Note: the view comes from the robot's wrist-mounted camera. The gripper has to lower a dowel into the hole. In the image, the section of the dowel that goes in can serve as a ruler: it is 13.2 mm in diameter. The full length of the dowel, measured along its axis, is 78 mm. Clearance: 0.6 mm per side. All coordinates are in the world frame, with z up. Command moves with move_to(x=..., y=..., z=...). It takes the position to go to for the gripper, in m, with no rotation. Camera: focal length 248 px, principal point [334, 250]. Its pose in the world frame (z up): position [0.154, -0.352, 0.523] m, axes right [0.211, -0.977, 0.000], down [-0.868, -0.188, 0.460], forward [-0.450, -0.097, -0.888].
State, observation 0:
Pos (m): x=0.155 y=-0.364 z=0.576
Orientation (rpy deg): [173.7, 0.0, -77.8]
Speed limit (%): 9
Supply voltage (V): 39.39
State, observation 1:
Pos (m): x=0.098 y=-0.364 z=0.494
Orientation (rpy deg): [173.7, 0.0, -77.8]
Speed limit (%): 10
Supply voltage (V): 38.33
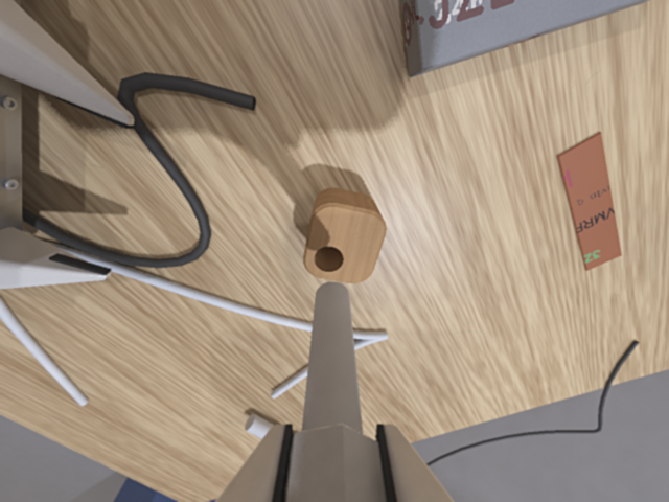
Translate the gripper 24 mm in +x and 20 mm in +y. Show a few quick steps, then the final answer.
Now at x=0.098 y=-0.364 z=0.494
Move by x=0.024 y=0.020 z=0.000
x: 0.098 + 0.024 = 0.122
y: -0.364 + 0.020 = -0.344
z: 0.494 + 0.000 = 0.494
=> move_to(x=0.122, y=-0.344, z=0.494)
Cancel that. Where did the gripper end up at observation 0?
x=0.155 y=-0.364 z=0.576
